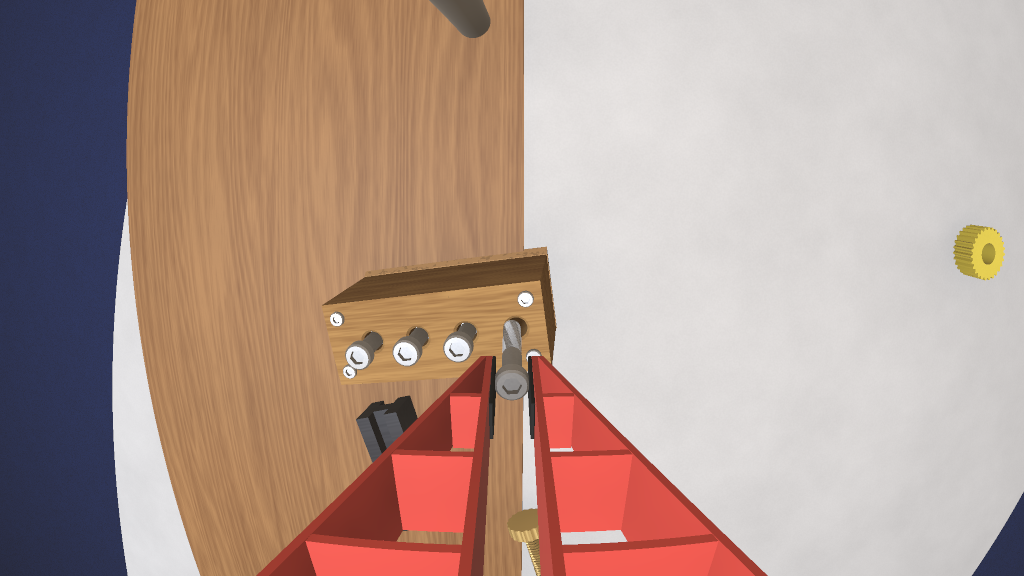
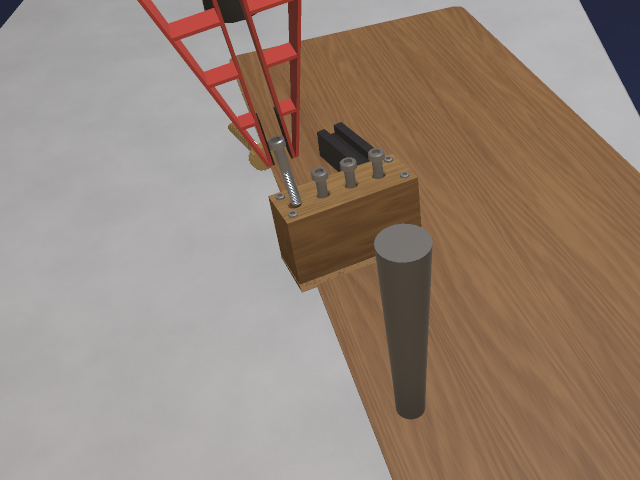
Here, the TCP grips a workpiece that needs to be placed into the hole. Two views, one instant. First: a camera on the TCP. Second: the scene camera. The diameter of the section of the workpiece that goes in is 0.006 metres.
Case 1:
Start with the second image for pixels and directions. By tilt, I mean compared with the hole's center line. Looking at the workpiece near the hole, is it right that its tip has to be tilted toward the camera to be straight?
No

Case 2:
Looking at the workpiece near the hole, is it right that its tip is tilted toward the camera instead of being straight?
Yes

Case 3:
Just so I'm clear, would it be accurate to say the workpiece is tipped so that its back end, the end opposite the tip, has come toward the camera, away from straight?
No

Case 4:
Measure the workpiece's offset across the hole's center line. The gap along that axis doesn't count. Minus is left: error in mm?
1.5 mm

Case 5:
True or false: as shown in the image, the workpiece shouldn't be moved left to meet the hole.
False

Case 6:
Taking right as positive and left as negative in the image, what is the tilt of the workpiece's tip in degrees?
7°

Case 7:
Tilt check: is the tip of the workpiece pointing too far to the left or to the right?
right
